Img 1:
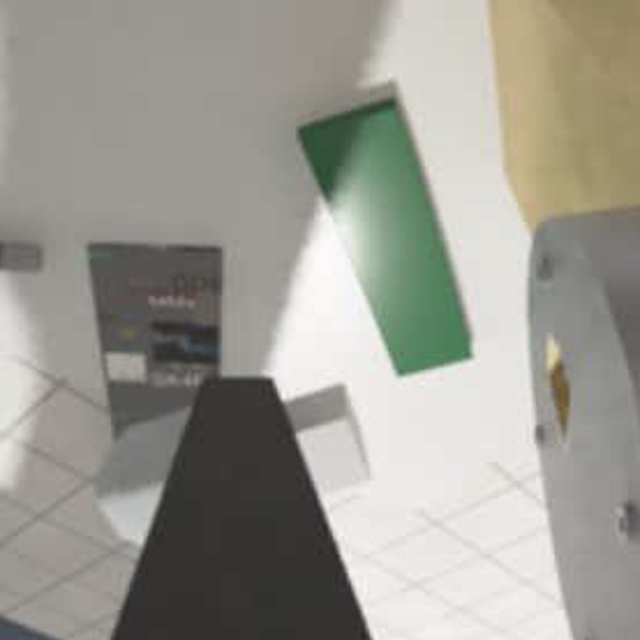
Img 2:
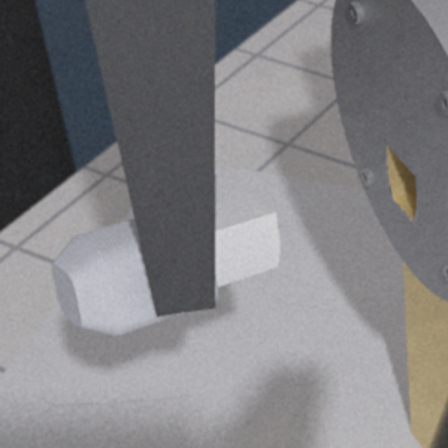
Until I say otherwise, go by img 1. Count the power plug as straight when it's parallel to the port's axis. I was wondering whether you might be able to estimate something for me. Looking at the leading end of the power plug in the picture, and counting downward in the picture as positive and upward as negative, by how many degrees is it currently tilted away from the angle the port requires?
-9°
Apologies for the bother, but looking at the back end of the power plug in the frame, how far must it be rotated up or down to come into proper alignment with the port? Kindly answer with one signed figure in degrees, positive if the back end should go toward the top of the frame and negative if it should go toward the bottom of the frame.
+9°
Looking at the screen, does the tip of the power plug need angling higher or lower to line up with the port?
Lower
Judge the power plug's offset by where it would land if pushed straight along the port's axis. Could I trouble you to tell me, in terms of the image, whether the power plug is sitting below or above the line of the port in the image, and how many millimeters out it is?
Below, 1 mm
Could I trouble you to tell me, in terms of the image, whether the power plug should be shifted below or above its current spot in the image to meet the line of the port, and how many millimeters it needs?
Above, 1 mm
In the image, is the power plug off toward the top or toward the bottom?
Bottom
